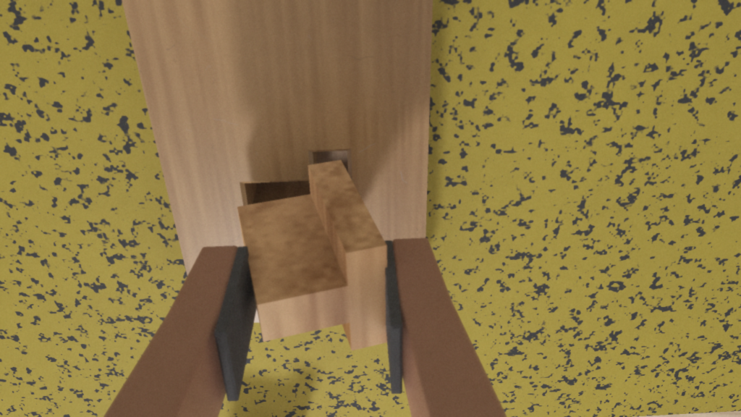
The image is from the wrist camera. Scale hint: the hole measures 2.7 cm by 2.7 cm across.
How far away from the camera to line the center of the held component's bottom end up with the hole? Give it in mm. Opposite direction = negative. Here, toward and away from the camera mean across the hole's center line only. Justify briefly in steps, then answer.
Leading end at (292, 214), hole at (298, 200)
Gap along the axis ≈ 6.4 mm
Pushed straight in, it lands at (294, 200)
Its miss has a component of 1.1 px further from the camera
Scale that way ≈ 3.23 px/mm
Offset = 1.1 / 3.23 = 0.3 mm
Answer: -0.3
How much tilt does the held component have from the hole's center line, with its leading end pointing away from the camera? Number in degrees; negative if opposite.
3
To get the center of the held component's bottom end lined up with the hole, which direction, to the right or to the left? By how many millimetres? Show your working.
Leading end at (292, 214), hole at (298, 200)
Gap along the axis ≈ 6.4 mm
Pushed straight in, it lands at (294, 200)
Its miss has a component of 3.5 px to the left
Scale that way ≈ 3.84 px/mm
Offset = 3.5 / 3.84 = 0.9 mm
Answer: right, 0.9 mm
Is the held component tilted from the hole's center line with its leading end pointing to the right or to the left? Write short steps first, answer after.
Leading end at (292, 214)
30 mm back along its center line: (317, 287)
If it were straight, that would be at (282, 291)
The difference has a component of 34.4 px to the right
At about 4.71 px/mm, that's 34.4 / 4.71 = 7.3 mm
Its rear end leans asin(7.3 / 30) = 14° that way, so its leading end points to the left
Answer: left
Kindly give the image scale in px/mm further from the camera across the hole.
3.2
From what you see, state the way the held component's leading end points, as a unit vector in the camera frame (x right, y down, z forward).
[-0.28, -0.52, 0.81]
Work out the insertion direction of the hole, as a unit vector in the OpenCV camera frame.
[-0.04, -0.54, 0.84]
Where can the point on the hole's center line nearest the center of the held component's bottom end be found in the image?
(296, 213)
